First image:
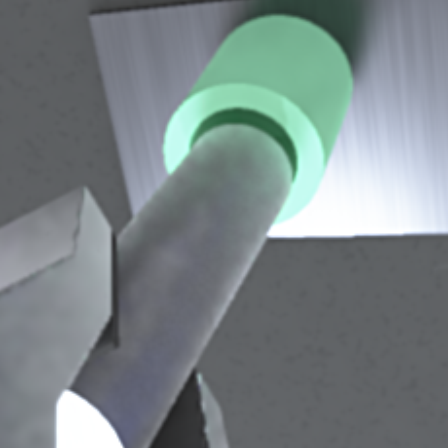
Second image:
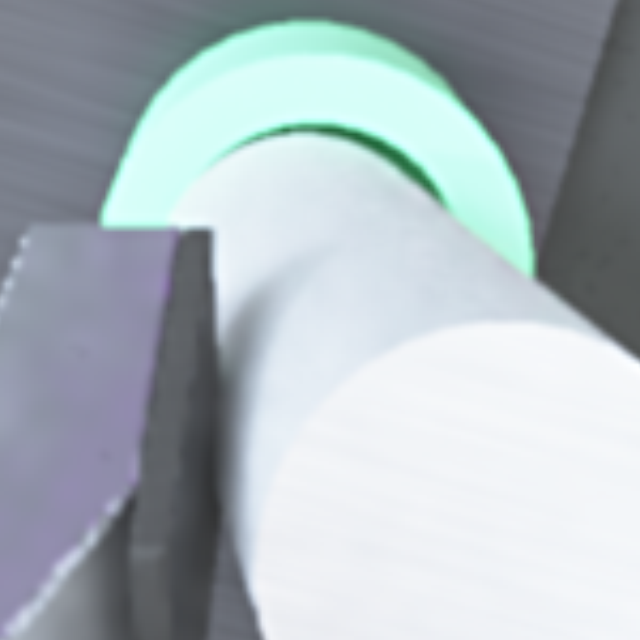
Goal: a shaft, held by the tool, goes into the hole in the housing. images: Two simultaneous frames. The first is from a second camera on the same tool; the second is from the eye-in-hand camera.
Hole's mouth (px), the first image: (242, 158)
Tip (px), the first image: (239, 175)
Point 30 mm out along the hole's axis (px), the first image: (210, 222)
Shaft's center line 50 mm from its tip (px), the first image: (169, 276)
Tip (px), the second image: (300, 280)
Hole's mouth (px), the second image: (315, 270)
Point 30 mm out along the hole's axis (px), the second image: (322, 324)
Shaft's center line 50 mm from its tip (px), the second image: (369, 379)
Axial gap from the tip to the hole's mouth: 6.0 mm
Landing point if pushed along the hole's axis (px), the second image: (299, 270)
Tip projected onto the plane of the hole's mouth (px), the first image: (244, 163)
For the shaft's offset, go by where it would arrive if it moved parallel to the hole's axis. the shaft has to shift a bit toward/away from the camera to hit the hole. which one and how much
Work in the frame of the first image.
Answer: toward, 0.9 mm
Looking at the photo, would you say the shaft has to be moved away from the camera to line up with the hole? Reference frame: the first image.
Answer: No
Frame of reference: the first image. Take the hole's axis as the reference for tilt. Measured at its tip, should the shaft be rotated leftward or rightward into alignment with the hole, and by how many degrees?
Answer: Leftward, 4°
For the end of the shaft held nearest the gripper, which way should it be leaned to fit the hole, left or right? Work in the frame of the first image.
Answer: right
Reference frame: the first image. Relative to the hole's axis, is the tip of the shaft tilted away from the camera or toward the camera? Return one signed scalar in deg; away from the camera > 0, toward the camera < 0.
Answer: 3
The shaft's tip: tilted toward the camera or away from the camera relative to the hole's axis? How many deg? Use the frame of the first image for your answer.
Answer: Away, 3 degrees
